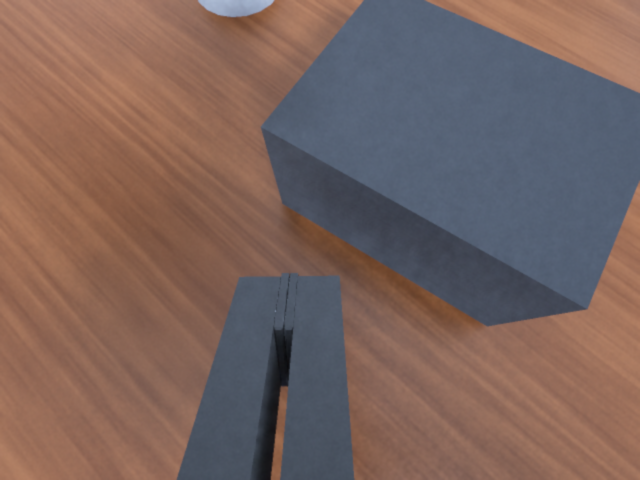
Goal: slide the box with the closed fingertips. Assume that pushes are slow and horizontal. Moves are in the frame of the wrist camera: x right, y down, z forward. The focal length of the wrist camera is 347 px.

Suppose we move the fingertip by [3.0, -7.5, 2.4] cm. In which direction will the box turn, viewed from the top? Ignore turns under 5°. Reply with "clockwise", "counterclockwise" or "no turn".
clockwise
